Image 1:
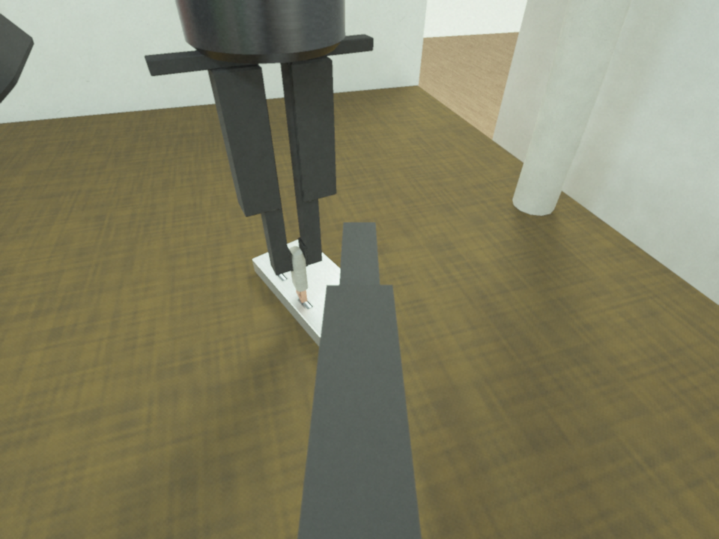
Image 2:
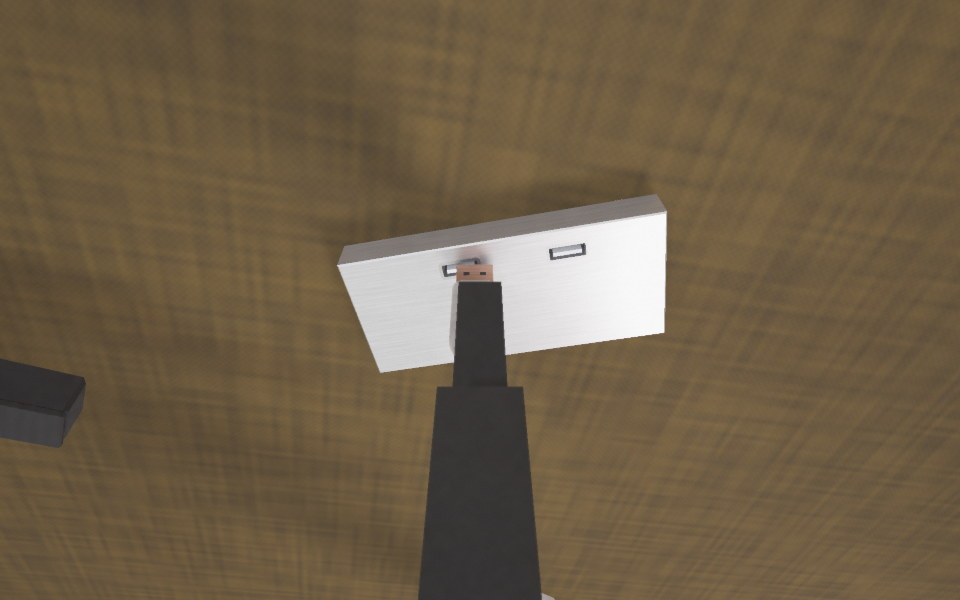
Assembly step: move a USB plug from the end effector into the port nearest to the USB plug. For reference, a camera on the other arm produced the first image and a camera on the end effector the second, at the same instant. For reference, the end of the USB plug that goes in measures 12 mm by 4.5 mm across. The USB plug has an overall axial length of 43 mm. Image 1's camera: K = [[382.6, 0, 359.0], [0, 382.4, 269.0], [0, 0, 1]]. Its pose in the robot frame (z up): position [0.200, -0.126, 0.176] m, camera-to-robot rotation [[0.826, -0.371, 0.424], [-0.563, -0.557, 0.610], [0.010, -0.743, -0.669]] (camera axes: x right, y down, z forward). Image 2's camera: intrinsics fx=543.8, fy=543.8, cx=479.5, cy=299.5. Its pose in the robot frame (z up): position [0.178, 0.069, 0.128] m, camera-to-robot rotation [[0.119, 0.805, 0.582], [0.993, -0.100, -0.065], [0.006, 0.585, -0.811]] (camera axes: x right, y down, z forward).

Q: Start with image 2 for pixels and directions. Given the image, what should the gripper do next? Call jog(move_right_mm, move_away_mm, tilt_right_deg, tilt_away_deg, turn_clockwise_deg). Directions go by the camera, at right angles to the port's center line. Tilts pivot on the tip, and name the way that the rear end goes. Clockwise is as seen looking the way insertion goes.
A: jog(-4.9, 1.3, 0, 0, -10)
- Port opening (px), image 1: (306, 303)
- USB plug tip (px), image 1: (301, 296)
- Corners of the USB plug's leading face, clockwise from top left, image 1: (295, 292), (301, 290), (307, 301), (301, 303)
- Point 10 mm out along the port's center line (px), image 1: (304, 293)
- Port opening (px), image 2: (460, 268)
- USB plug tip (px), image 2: (474, 270)
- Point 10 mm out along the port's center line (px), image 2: (459, 285)
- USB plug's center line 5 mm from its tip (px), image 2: (474, 278)
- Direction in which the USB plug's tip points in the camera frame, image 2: [-0.01, -0.59, 0.81]
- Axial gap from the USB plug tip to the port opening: 2.6 mm
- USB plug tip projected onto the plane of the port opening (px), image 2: (474, 265)
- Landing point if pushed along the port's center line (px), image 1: (302, 299)
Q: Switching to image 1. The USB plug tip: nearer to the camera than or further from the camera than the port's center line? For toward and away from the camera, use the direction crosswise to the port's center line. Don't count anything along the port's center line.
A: Further
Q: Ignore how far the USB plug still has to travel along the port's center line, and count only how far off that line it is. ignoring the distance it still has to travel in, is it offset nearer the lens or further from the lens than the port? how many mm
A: further from the lens, 4.4 mm
